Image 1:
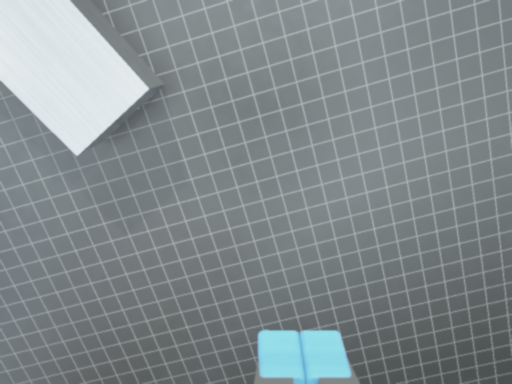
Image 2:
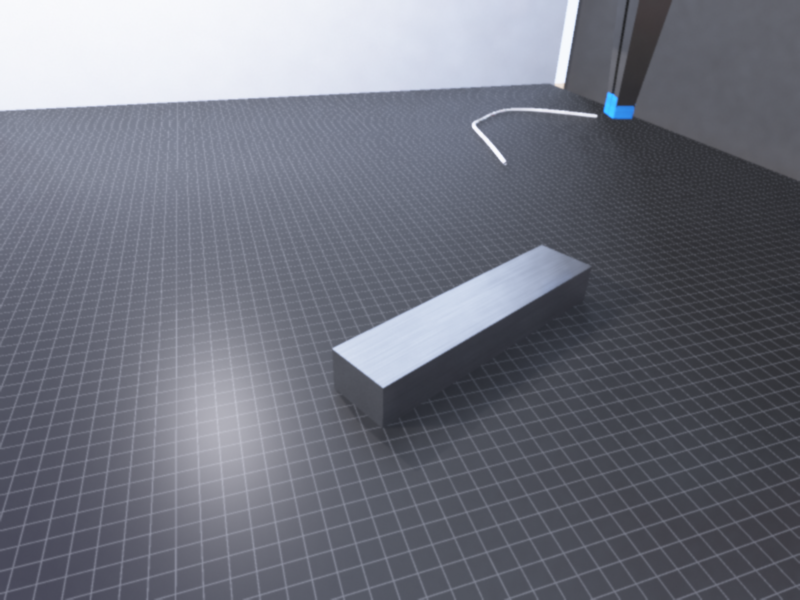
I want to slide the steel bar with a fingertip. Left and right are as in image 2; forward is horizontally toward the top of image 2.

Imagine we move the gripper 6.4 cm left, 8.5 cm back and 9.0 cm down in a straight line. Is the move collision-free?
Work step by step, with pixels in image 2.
Path of the gripper's tip: (617, 115) to (534, 280)
Height above the table: 10.6 cm to 1.6 cm
After 12.3 cm, a finger hits the steel bar at (553, 258).
Answer: No
